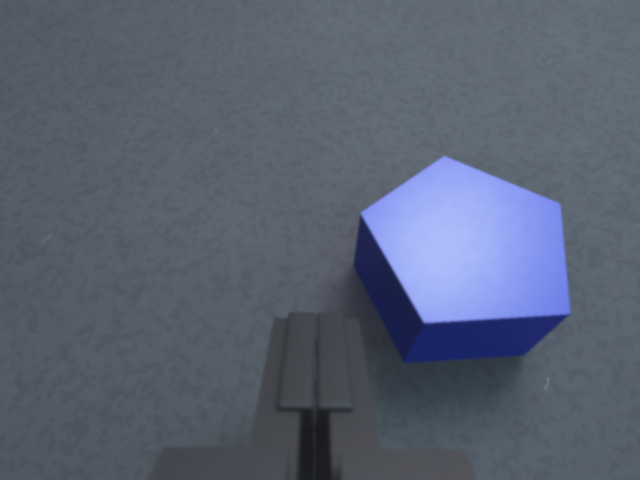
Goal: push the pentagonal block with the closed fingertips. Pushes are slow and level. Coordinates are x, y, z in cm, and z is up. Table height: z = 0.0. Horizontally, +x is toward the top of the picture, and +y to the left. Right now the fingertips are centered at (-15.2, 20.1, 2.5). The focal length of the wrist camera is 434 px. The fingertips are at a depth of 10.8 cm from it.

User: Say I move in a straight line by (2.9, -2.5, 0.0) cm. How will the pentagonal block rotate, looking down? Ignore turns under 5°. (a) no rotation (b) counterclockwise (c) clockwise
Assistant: c

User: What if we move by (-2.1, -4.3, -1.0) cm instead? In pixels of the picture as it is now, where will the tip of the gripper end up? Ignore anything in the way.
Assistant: (492, 449)

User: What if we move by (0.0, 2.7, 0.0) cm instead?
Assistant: (205, 350)
